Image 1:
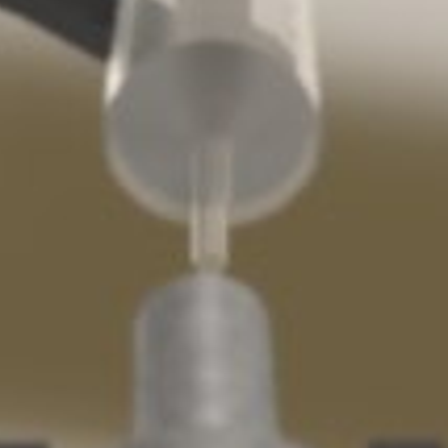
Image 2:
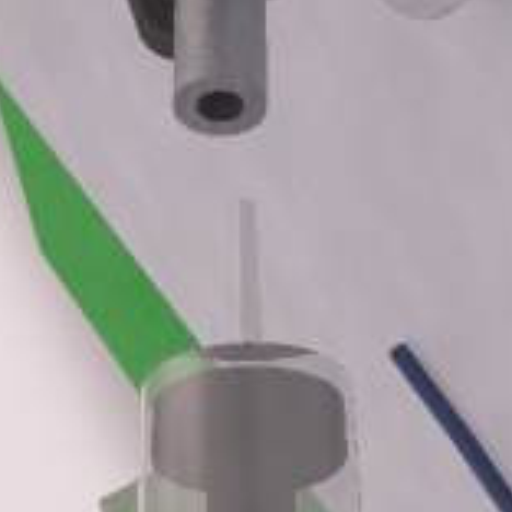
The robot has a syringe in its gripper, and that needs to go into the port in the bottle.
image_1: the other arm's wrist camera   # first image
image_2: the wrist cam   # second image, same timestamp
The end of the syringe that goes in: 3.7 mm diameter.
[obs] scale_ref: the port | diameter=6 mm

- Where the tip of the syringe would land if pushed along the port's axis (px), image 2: (242, 114)
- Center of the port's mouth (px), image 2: (220, 106)
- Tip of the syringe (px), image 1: (209, 265)
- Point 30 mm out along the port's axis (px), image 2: (220, 315)
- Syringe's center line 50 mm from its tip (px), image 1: (213, 31)
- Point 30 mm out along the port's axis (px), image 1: (196, 149)

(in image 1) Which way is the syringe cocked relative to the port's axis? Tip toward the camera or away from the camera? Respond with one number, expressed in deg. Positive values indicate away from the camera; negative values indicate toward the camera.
-1
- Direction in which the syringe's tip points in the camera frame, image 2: [-0.02, -0.89, 0.46]
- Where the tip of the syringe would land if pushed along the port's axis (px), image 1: (213, 355)
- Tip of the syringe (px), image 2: (243, 204)

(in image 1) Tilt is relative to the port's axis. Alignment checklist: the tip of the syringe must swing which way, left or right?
right

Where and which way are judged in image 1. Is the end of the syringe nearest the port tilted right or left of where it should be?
left
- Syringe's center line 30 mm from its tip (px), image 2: (249, 434)

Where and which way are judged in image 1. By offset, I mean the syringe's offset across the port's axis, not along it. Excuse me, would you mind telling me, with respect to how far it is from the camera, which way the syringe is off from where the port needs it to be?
Too far from the camera

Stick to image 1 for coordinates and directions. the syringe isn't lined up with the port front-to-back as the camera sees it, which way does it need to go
forward, toward the camera
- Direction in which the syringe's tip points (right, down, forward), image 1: [-0.03, 0.41, -0.91]
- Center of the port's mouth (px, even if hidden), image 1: (202, 328)
